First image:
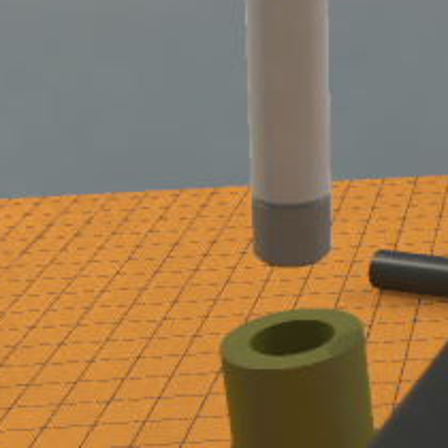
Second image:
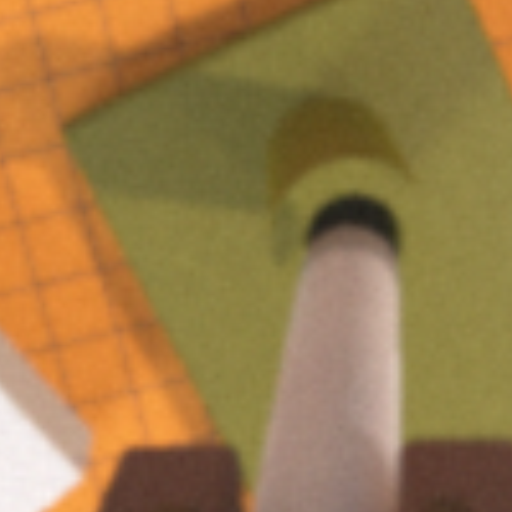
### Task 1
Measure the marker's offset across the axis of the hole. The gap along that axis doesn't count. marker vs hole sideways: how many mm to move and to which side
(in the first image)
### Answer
1.4 mm, left

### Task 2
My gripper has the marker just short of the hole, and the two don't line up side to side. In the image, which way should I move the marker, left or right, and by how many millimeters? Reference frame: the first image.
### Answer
Left, 1.4 mm

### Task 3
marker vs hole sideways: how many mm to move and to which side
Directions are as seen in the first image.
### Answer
1.4 mm, left

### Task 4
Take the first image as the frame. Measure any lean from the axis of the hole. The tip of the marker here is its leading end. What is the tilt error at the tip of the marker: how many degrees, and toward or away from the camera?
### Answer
2° away from the camera

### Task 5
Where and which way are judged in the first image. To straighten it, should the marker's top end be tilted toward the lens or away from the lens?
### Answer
Away from the lens, 2 degrees.

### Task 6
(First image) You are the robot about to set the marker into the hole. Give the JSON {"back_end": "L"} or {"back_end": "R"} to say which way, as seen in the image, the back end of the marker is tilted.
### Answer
{"back_end": "R"}

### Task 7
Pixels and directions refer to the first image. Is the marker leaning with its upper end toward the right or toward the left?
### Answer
Its upper end is leaning toward the right.

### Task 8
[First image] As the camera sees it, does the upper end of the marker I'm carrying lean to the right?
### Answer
Yes
